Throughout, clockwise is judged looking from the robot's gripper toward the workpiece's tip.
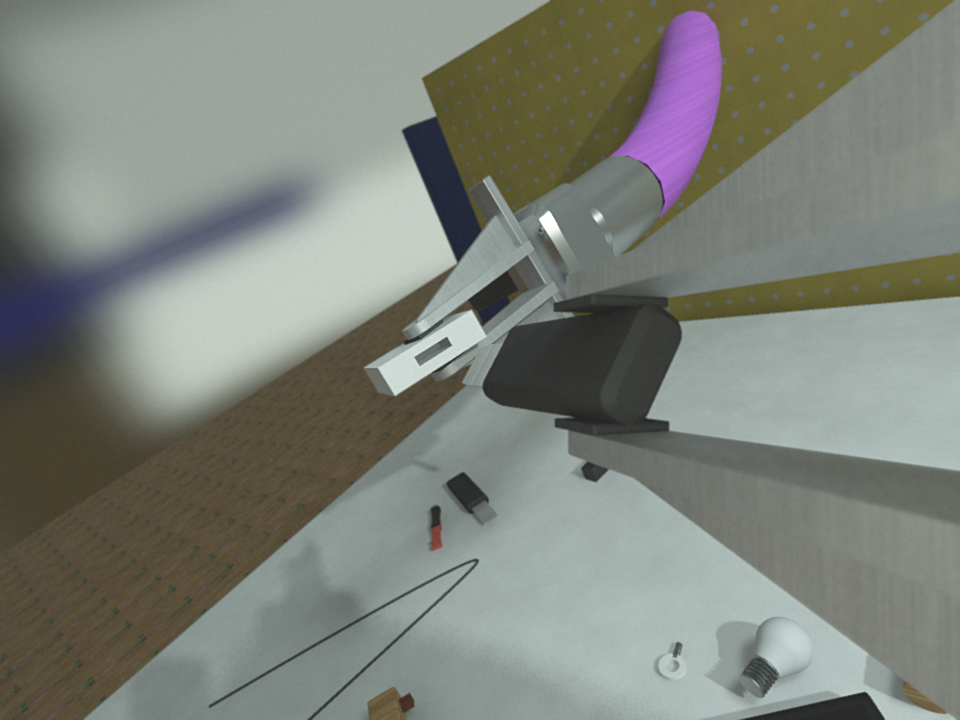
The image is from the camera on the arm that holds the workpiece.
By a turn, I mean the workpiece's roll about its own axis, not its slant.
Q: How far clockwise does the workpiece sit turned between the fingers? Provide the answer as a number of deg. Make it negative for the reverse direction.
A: +30
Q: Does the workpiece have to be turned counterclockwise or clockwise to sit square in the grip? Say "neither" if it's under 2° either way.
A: Counterclockwise
